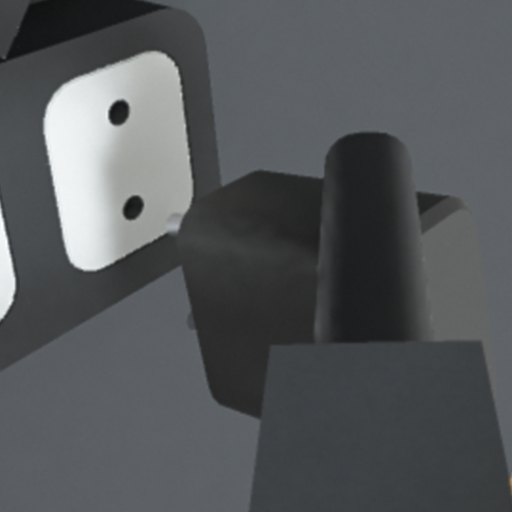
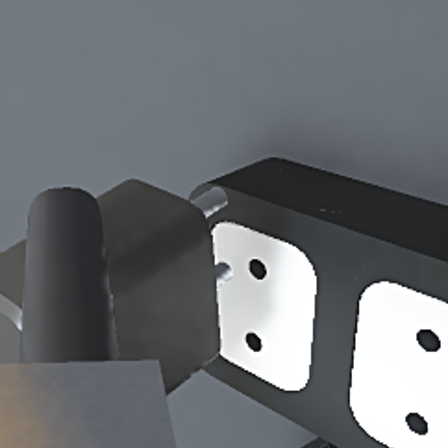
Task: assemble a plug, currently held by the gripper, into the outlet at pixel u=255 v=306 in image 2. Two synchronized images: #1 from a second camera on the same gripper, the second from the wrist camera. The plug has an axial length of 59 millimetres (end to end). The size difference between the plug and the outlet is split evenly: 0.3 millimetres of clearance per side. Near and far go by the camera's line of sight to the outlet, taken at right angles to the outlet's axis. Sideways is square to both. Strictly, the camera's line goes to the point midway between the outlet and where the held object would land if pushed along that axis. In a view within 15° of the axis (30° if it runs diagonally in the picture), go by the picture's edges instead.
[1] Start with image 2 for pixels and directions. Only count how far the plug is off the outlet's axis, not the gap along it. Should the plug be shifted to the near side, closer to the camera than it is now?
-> No
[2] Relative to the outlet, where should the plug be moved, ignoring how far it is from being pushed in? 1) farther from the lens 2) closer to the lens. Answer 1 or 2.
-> 1
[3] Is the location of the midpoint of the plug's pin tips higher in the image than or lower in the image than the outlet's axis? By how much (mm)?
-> 17.1 mm higher
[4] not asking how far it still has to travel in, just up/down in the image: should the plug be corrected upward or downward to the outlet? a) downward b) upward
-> a
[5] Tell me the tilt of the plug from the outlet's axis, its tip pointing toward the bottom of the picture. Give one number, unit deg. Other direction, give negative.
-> -6.6
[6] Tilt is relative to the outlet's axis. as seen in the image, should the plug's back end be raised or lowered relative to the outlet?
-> it should be raised.
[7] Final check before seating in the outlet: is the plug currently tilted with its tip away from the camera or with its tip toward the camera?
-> It is tilted with its tip 7.0° toward the camera.
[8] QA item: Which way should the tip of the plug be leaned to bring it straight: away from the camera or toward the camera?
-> The tip should be leaned 7.0° away from the camera.
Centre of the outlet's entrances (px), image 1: [126, 161]
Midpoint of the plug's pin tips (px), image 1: [183, 271]
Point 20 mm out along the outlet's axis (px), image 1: [202, 191]
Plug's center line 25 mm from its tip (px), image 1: [282, 296]
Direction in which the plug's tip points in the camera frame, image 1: [-0.77, -0.05, 0.63]
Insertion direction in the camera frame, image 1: [-0.78, -0.21, 0.59]
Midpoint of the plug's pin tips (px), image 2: [223, 233]
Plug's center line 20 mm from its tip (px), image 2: [158, 277]
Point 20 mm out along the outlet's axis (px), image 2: [196, 339]
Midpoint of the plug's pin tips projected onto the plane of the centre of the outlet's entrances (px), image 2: [251, 220]
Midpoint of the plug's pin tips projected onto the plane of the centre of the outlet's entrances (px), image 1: [150, 255]
